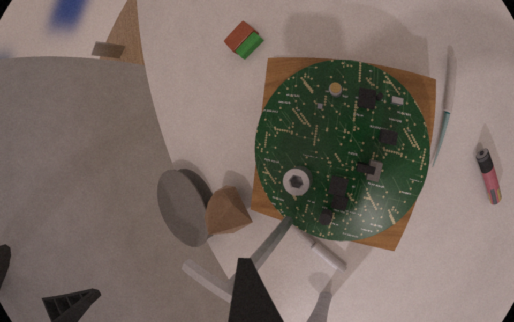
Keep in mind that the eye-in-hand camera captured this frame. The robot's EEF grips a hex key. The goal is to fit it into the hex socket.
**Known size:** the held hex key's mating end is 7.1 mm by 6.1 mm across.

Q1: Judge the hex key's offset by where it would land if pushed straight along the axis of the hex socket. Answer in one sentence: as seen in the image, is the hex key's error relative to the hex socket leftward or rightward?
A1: Its error is leftward.
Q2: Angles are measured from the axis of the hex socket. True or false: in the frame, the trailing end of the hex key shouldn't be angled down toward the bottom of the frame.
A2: True
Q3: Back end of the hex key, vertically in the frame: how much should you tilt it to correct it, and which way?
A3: 3°, up
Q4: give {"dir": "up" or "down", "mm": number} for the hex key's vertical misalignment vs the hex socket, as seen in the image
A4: {"dir": "down", "mm": 24.9}
